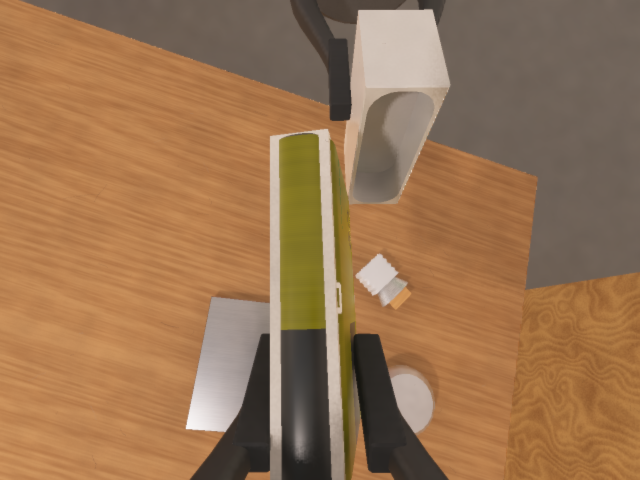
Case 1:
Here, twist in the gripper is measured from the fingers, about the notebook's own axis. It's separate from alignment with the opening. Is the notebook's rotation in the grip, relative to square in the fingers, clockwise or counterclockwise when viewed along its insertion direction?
Counterclockwise
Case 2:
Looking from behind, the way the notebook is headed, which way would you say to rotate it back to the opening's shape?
Clockwise.
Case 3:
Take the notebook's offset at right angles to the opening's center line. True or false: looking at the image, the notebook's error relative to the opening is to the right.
False
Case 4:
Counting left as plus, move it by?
-24 mm
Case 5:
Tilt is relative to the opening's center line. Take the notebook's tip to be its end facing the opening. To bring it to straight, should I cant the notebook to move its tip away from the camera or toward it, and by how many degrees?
Tip away from the camera, 11°
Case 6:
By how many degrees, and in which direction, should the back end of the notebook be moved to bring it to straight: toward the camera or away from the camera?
11°, toward the camera
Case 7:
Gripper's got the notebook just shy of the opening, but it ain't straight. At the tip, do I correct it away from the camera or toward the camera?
Away
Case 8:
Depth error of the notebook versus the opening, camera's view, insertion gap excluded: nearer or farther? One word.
nearer
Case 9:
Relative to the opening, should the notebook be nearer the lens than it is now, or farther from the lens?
Farther
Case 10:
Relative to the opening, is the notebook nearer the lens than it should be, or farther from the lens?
Nearer
